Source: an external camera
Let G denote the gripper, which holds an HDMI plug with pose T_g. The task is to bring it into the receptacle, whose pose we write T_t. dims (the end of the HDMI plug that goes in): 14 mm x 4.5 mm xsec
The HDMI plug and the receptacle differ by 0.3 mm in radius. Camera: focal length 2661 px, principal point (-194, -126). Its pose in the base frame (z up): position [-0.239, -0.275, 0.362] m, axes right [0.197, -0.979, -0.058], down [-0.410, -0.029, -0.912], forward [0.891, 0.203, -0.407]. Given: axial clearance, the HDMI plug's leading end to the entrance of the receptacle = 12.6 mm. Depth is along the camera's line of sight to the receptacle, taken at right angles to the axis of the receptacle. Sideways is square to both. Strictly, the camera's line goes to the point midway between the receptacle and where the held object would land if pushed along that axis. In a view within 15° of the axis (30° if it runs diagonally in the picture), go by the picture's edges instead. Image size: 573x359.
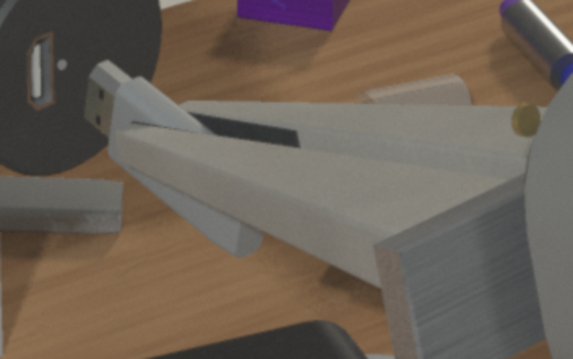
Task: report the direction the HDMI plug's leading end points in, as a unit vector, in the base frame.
[0.69, 0.71, 0.17]
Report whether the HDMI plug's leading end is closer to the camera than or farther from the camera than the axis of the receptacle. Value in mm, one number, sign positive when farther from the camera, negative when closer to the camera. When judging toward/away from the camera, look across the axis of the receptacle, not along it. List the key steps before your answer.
Leading end at (94, 92), receptacle at (40, 72)
Gap along the axis ≈ 12.6 mm
Pushed straight in, it lands at (53, 68)
Its miss has a component of 9.5 px farther from the camera
Scale that way ≈ 3.52 px/mm
Offset = 9.5 / 3.52 = 2.7 mm
So: +2.7
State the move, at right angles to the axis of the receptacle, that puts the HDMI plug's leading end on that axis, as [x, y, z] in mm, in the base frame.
[-2.4, 2.3, 0.3]
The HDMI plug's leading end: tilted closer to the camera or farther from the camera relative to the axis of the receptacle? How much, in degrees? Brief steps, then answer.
Leading end at (94, 92)
10 mm back along its center line: (128, 119)
If it were straight, that would be at (128, 111)
The difference has a component of 3.8 px farther from the camera
At about 3.51 px/mm, that's 3.8 / 3.51 = 1.1 mm
Its rear end leans asin(1.1 / 10) = 6° that way, so its leading end points closer to the camera
So: 6 deg closer
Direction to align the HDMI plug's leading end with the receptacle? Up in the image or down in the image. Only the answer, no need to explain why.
Down
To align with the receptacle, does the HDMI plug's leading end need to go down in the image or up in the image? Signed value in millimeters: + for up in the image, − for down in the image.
-2.0
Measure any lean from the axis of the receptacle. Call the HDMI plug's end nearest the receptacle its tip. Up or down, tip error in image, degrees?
Up 8°
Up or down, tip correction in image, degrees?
Down 8°
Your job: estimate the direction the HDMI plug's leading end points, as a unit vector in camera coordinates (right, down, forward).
[-0.56, -0.46, 0.69]
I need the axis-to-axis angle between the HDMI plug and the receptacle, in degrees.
10
